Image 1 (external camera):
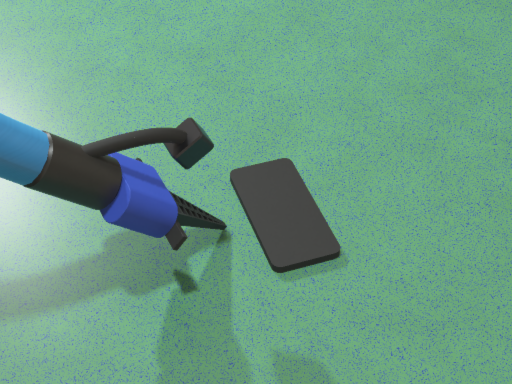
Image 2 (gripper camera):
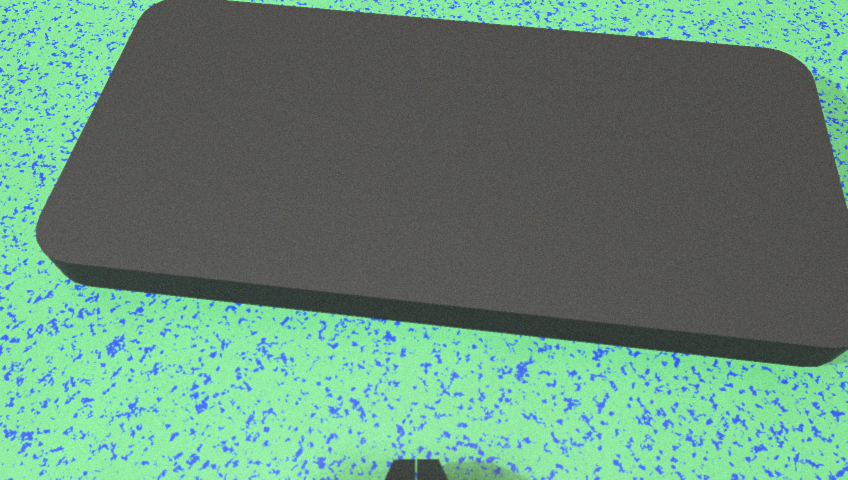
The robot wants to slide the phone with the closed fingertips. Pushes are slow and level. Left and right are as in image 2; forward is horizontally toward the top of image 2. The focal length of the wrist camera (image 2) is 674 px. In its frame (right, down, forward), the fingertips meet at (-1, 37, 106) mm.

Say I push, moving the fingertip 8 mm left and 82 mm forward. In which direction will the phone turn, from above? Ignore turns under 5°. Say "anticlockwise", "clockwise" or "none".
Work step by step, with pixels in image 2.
The push goes from (416, 473) to (381, 90).
In image 2, it goes mostly up.
The center of mass is at (454, 157).
The push's line passes left of the center of mass.
Pushing up, left of the center of mass, turns it clockwise.
Answer: clockwise

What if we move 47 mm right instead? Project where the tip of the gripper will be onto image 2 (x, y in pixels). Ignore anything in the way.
(712, 474)

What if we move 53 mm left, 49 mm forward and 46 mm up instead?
(27, 28)
